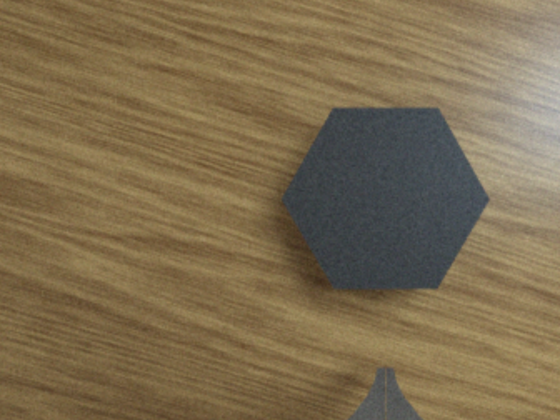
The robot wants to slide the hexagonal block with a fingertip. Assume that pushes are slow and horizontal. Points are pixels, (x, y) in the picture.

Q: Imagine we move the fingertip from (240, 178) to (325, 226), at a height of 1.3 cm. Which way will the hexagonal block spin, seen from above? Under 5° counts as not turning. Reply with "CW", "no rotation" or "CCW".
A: CCW
